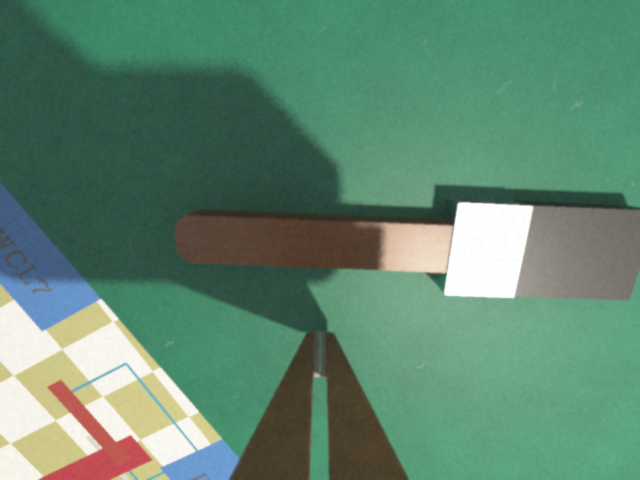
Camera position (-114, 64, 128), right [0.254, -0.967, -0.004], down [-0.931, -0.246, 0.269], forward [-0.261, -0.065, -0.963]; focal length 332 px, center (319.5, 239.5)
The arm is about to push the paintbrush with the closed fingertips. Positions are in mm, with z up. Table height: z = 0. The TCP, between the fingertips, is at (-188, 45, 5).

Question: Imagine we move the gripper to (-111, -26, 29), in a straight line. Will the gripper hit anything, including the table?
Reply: No.
